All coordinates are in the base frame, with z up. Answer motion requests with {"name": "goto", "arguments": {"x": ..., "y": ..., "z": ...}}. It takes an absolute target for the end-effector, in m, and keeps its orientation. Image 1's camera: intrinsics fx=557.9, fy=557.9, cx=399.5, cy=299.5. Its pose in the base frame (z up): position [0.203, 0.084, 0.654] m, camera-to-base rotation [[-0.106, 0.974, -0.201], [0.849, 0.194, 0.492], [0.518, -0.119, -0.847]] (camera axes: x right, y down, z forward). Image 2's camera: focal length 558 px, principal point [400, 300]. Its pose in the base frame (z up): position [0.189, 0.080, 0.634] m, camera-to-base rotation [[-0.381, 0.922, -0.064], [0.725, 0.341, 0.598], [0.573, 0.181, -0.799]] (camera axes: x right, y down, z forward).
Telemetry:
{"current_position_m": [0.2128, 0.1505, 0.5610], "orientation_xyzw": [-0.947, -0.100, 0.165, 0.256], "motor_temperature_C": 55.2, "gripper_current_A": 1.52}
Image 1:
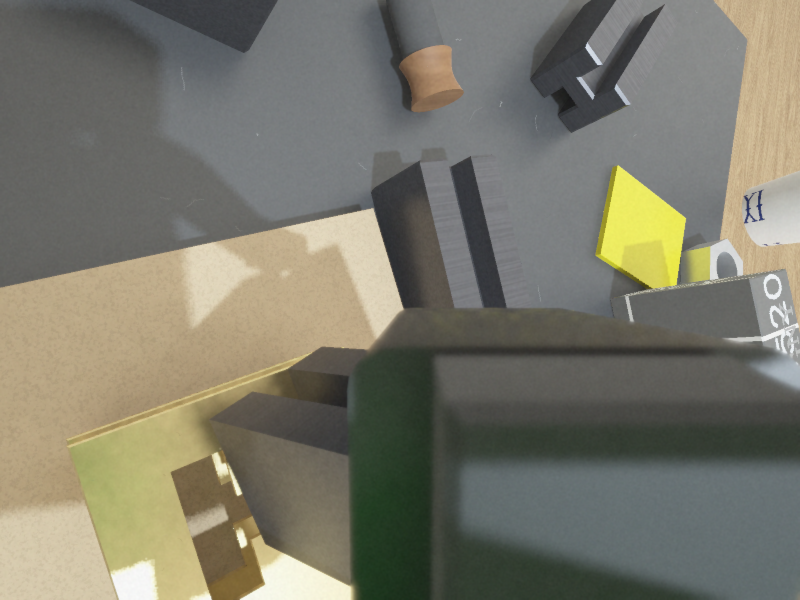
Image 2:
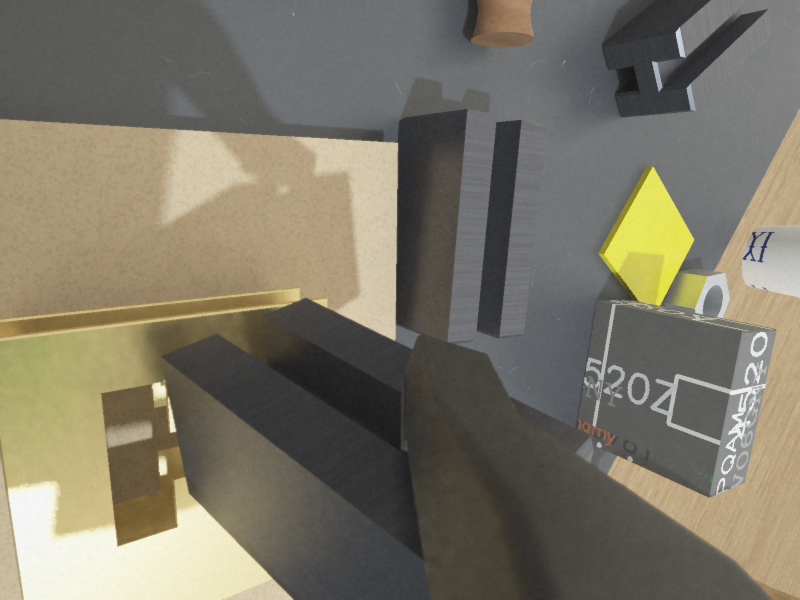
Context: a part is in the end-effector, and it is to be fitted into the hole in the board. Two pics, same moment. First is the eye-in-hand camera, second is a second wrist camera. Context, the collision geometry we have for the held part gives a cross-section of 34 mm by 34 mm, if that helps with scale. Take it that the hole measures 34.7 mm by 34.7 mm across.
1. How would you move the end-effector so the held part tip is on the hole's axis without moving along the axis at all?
{"name": "goto", "arguments": {"x": 0.2301, "y": 0.1482, "z": 0.5610}}
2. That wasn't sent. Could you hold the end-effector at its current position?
{"name": "goto", "arguments": {"x": 0.2128, "y": 0.1505, "z": 0.5610}}
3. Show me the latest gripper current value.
1.52 A
